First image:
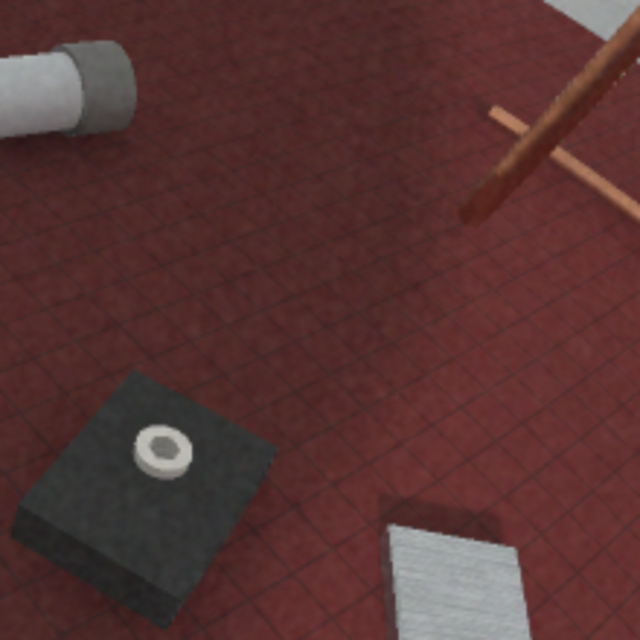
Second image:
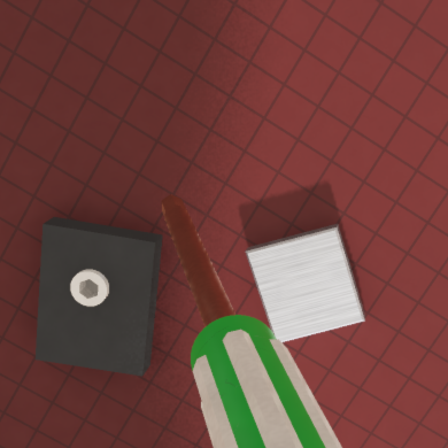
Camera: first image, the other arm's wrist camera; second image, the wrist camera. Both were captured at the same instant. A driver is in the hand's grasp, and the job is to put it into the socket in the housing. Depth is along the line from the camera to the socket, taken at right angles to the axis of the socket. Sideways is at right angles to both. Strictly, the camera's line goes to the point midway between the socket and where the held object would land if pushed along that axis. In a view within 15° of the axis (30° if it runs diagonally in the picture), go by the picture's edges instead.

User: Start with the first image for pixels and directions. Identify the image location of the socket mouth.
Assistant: (164, 447)

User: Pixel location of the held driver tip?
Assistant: (466, 217)

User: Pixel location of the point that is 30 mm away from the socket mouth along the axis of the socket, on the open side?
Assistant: (211, 304)

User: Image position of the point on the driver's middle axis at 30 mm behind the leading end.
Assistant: (591, 85)

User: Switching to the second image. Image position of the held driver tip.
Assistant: (171, 205)

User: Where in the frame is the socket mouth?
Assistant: (88, 289)

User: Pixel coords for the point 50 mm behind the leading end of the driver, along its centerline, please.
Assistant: (202, 277)

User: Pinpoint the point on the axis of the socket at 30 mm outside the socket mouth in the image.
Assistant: (49, 326)

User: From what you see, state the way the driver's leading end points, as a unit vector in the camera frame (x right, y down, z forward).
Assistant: [-0.33, -0.35, 0.88]

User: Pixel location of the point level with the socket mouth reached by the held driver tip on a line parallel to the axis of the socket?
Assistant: (207, 171)

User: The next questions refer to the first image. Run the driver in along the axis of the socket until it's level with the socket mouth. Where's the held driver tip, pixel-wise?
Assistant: (380, 401)

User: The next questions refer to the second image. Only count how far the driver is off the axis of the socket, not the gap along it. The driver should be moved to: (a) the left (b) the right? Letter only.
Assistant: a

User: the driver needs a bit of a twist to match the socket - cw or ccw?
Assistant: cw

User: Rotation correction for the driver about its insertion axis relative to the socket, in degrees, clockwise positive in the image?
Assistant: +10

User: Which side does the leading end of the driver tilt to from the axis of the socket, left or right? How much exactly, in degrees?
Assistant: left, 18 degrees

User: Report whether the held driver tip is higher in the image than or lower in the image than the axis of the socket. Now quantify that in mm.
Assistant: higher, 29.9 mm

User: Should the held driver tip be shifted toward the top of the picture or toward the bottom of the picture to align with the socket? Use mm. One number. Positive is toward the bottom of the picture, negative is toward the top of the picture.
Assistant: 29.9

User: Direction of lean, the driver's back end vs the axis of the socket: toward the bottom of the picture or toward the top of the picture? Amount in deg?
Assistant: down, 3 degrees

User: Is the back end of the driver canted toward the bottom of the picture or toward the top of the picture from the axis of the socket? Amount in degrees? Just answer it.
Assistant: down, 3 degrees

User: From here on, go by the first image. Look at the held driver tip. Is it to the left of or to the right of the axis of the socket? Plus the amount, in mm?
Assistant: right, 30.3 mm
